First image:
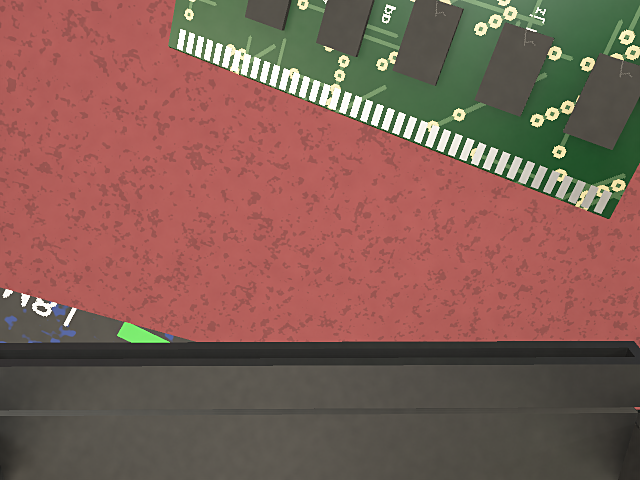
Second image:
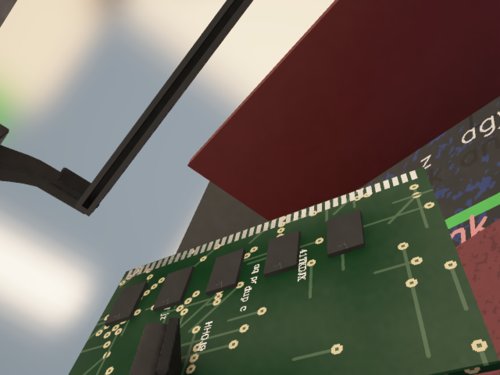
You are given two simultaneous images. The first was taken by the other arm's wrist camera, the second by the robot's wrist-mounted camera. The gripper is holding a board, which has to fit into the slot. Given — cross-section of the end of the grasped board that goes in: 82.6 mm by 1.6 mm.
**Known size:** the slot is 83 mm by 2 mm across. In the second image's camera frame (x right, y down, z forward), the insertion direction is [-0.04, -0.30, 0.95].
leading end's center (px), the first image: (367, 124)
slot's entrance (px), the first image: (314, 353)
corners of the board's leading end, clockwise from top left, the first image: (176, 50), (181, 50), (596, 212), (596, 214)
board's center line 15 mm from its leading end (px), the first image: (396, 36)
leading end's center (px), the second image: (258, 227)
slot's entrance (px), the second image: (169, 93)
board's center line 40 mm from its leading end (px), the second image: (230, 357)
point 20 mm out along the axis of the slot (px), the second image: (157, 104)
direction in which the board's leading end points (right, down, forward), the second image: [0.14, -0.50, 0.86]
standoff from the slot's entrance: 20.3 mm
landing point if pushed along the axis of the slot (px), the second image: (255, 200)
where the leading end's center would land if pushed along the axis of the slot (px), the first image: (363, 231)

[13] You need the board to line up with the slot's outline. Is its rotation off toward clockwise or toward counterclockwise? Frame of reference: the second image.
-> It's off toward clockwise.

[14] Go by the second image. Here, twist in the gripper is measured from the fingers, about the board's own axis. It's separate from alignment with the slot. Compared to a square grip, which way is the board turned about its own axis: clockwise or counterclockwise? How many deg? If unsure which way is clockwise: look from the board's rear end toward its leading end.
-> counterclockwise, 29°

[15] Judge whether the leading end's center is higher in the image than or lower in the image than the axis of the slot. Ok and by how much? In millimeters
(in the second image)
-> lower, 30.6 mm

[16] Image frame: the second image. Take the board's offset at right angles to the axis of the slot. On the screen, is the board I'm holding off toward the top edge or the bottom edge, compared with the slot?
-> bottom

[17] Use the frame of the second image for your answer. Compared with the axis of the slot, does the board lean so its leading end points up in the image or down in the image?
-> up
